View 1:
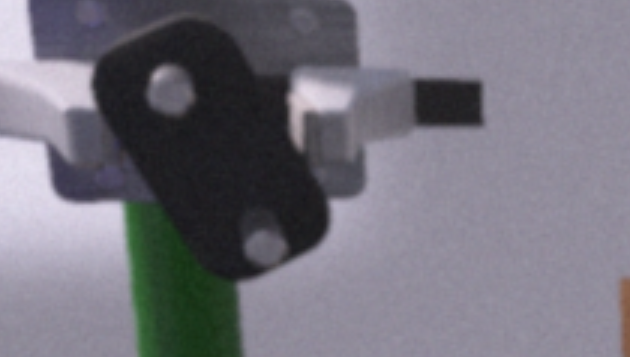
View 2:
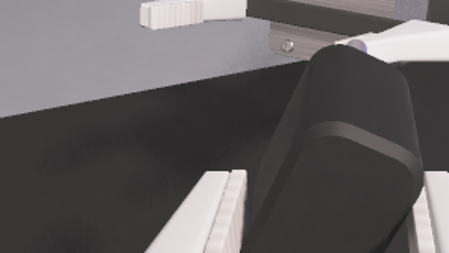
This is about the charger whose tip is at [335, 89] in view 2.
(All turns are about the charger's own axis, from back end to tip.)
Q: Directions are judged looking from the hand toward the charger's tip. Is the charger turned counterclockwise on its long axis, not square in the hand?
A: no

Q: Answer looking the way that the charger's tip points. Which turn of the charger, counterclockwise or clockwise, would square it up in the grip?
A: counterclockwise

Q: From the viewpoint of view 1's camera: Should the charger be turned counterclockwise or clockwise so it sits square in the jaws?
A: clockwise

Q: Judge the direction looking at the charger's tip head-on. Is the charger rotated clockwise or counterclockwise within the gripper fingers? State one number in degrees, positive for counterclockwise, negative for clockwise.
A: 26
